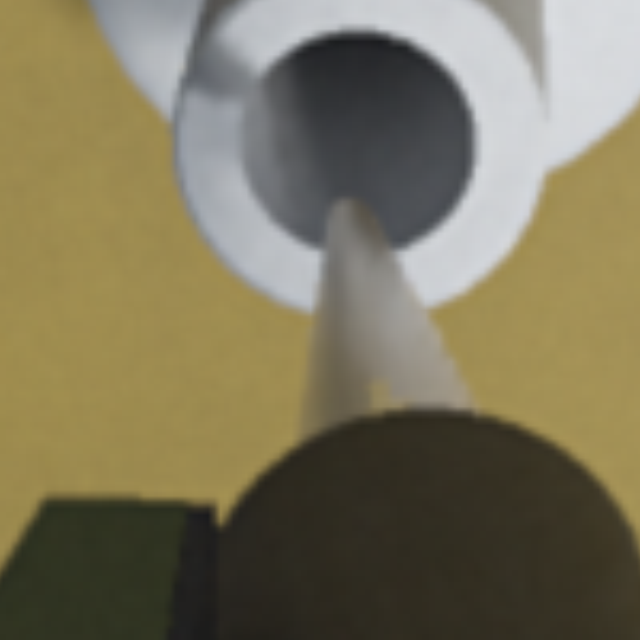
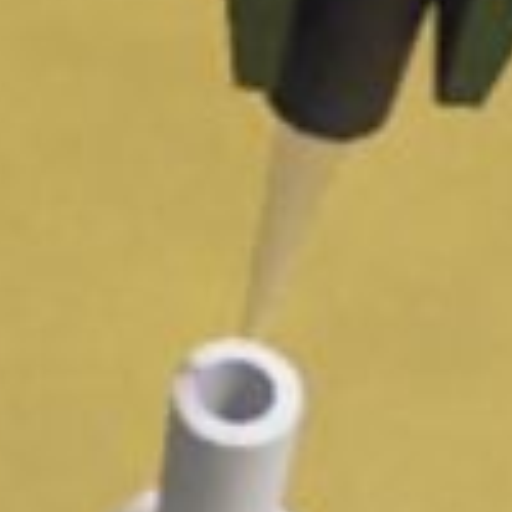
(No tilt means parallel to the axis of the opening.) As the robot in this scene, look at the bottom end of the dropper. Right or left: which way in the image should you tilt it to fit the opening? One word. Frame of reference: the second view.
right

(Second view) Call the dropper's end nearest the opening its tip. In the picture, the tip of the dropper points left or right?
left

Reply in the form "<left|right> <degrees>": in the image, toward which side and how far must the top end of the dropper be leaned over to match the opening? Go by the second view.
left 5
